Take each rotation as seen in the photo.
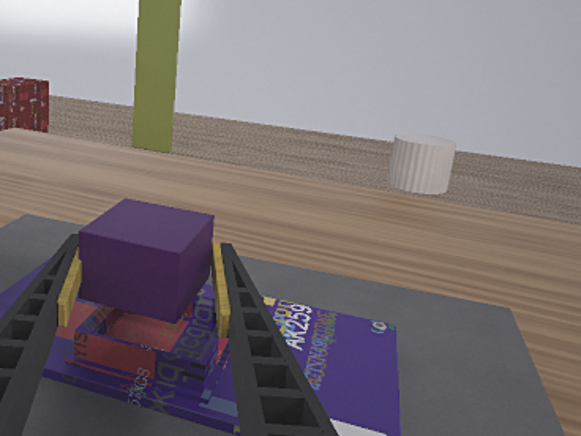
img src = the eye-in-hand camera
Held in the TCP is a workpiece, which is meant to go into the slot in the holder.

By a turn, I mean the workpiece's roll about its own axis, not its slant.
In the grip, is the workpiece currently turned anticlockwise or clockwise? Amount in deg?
20.3° clockwise
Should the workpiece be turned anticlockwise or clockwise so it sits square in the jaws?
anticlockwise
